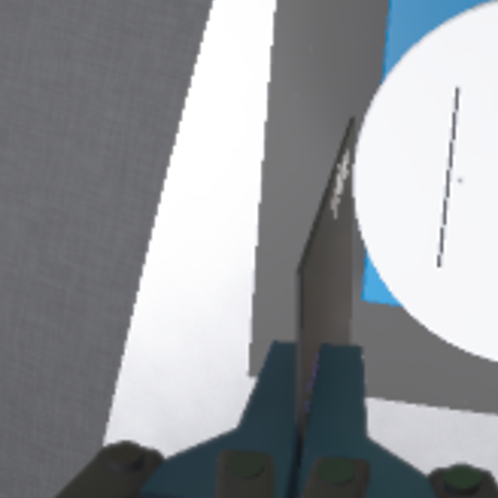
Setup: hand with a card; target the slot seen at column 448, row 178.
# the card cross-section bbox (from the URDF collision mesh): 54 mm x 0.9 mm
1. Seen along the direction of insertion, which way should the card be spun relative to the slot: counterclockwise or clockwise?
It should be spun clockwise.
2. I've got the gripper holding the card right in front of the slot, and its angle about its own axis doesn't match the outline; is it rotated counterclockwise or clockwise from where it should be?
It's rotated 3° counterclockwise from where it should be.
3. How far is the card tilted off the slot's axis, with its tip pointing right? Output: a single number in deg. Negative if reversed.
-7
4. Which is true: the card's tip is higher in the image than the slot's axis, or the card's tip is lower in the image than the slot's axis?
Higher
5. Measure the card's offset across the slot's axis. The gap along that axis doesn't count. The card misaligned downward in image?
No
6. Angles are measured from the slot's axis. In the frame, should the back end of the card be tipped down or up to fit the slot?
up
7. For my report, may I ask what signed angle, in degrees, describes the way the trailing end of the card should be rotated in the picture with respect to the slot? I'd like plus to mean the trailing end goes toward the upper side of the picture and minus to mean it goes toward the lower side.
+4°
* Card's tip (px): (350, 242)
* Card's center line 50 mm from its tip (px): (327, 345)
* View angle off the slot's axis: 13°
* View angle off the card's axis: 20°
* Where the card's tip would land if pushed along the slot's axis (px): (408, 162)
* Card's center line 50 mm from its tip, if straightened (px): (290, 324)
